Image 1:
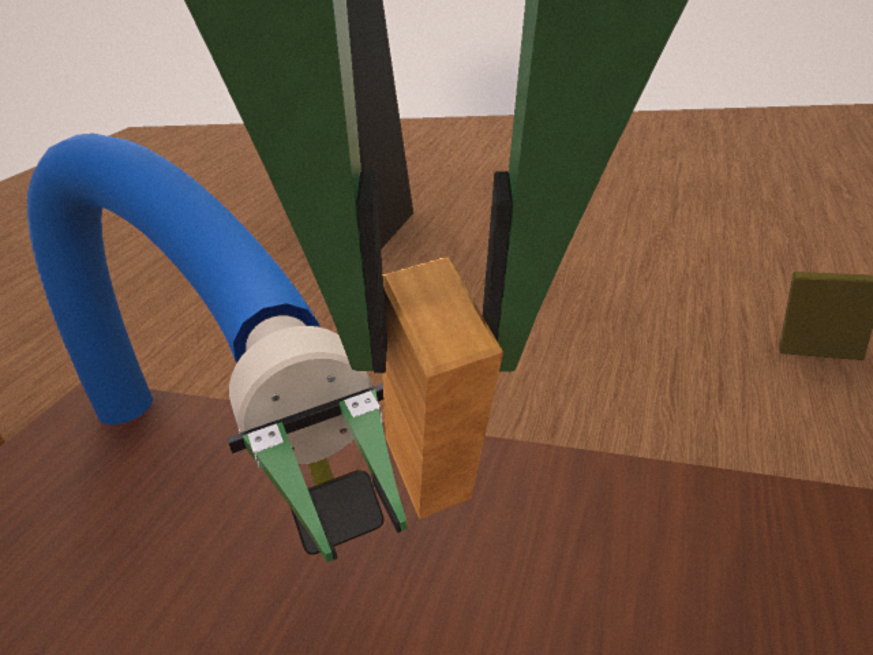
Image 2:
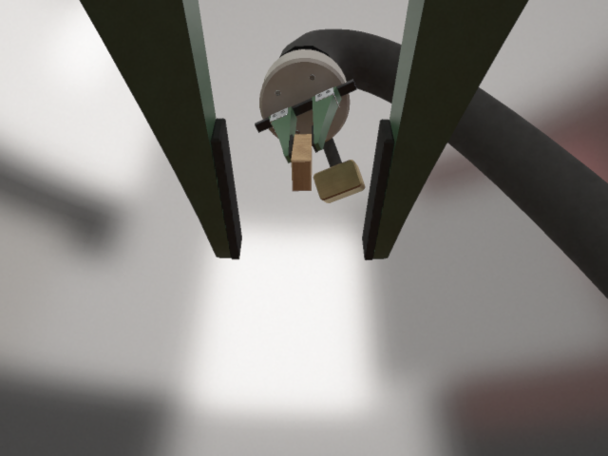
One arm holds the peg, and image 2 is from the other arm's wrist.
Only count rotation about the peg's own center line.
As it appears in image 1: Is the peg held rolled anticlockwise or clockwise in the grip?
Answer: anticlockwise
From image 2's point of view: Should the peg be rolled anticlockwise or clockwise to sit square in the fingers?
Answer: anticlockwise
